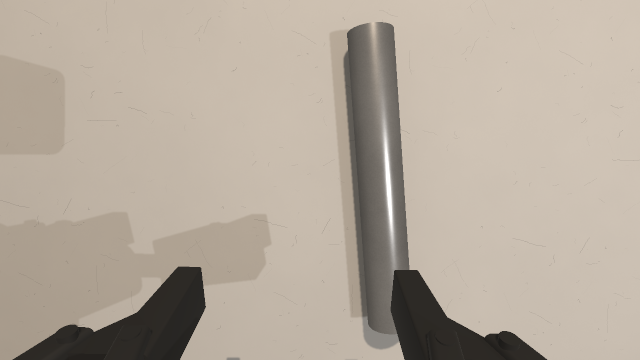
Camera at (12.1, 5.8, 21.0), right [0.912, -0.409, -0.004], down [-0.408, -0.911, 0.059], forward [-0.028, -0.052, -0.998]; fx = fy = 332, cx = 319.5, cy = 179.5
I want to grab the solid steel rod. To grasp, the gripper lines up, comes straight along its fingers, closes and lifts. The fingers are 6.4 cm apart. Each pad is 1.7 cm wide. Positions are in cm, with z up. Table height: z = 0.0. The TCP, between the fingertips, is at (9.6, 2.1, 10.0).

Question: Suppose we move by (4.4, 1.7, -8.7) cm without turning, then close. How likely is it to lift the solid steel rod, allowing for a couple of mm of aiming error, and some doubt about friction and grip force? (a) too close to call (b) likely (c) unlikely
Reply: b
